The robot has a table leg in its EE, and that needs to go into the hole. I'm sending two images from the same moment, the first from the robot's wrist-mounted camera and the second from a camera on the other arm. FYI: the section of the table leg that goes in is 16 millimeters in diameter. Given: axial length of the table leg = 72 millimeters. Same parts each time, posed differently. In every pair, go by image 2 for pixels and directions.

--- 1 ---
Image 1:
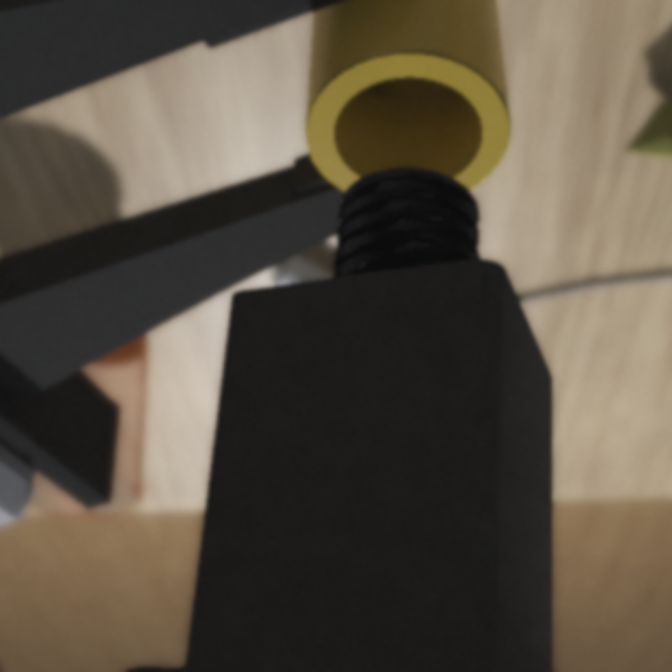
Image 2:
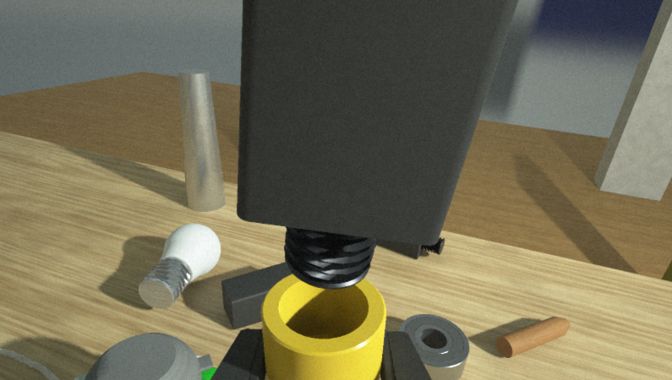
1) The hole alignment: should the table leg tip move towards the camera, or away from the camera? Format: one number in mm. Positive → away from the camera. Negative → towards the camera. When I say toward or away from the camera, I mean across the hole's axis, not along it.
0.2
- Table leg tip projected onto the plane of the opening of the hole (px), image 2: [326, 305]

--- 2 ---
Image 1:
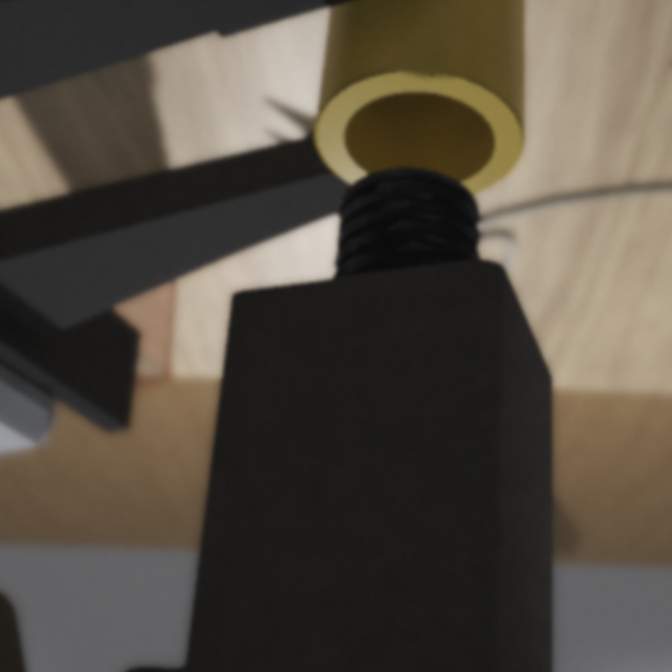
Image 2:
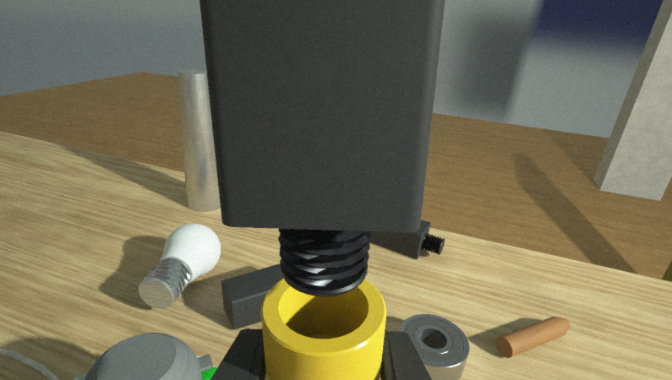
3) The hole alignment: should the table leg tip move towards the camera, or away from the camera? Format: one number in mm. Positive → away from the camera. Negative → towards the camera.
0.7
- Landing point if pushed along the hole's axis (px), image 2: [324, 306]

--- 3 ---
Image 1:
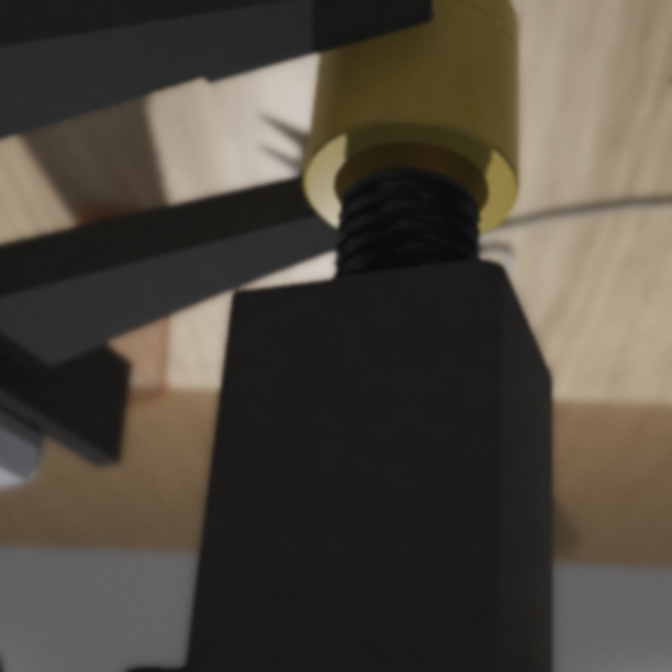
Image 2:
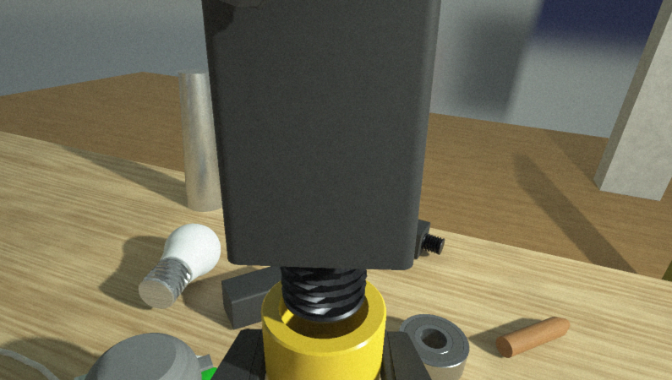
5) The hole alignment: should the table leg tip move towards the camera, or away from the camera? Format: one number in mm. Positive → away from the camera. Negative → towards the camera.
0.0
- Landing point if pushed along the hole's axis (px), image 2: [323, 304]
